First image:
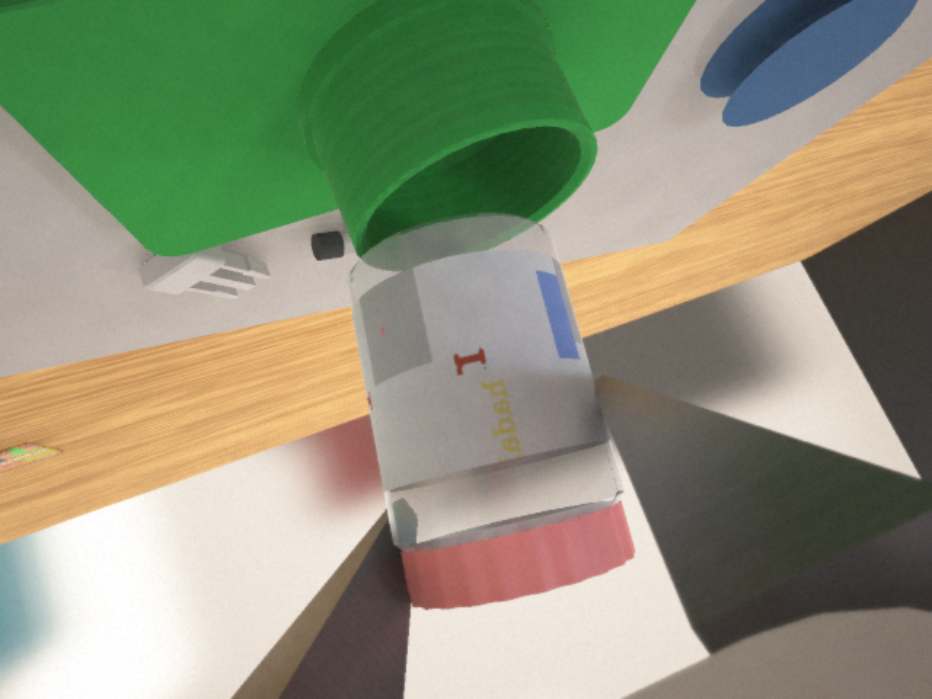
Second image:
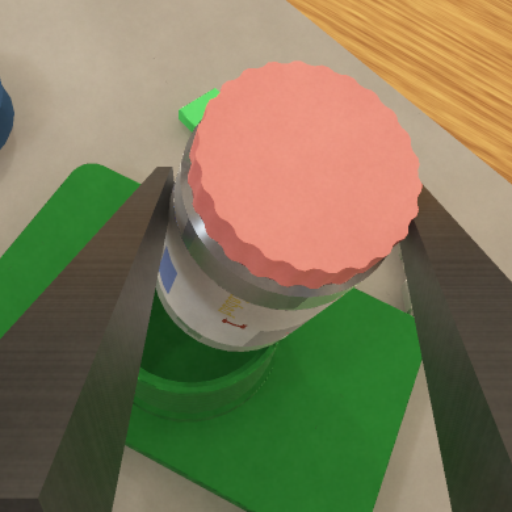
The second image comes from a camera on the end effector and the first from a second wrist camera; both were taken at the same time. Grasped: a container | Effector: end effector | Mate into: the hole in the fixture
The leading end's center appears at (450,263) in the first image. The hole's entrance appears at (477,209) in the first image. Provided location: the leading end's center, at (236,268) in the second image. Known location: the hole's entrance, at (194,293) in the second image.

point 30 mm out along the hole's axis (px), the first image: (522,310)
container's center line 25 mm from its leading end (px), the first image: (469,347)
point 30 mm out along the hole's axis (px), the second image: (196,257)
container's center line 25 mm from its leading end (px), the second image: (253,244)
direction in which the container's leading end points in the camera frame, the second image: [-0.28, 0.43, 0.86]
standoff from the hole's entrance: 7 mm
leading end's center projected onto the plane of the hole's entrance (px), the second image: (234,277)
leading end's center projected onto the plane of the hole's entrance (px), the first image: (440,240)
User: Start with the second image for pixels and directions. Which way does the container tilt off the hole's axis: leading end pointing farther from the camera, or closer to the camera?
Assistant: farther
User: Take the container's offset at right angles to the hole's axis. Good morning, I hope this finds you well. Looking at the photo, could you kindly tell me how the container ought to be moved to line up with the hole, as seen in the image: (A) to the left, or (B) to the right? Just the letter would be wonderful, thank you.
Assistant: A
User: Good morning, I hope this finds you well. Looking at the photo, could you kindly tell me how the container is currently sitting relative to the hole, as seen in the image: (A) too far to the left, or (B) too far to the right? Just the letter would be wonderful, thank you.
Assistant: B
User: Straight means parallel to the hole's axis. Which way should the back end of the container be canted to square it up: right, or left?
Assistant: It should be canted left.
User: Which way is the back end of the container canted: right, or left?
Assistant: It's canted right.
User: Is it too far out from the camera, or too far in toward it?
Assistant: Too far out from the camera, 8 mm.
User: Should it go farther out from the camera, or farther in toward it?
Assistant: Farther in toward the camera, 8 mm.
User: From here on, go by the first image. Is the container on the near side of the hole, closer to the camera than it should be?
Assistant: No
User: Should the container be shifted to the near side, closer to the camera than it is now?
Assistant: Yes
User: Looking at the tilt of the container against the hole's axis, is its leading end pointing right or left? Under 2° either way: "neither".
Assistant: right
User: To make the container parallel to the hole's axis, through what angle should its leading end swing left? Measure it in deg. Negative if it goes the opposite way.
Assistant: +9.1
